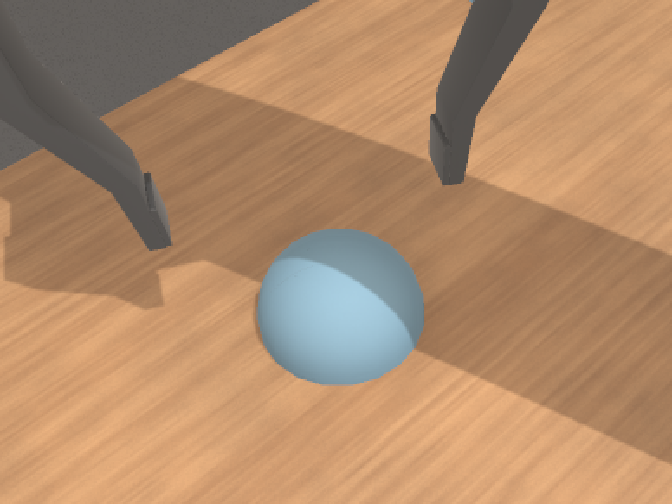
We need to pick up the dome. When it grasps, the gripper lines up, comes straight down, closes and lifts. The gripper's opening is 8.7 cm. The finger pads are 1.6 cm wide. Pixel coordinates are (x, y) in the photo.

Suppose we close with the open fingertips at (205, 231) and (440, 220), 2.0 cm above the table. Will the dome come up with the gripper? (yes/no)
no
